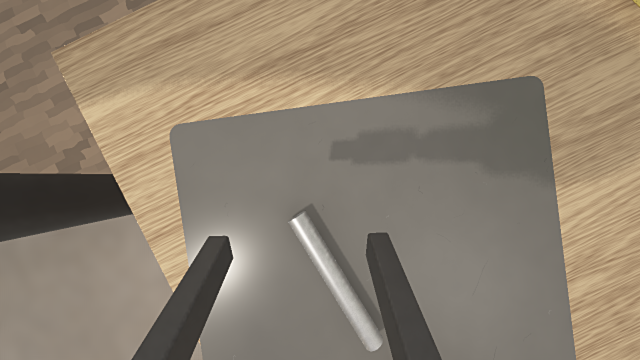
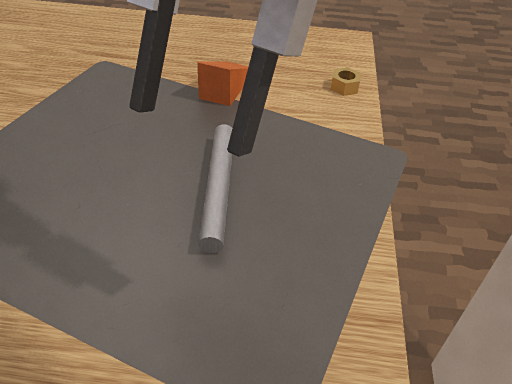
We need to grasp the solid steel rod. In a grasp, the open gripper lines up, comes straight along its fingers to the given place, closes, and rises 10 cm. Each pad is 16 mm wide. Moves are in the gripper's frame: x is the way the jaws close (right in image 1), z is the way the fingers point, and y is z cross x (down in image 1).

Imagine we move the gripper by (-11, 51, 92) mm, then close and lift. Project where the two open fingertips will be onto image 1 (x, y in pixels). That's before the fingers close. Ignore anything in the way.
(260, 220) and (332, 219)

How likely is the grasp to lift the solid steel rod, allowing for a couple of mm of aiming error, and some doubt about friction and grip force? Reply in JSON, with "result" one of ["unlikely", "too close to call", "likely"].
{"result": "unlikely"}
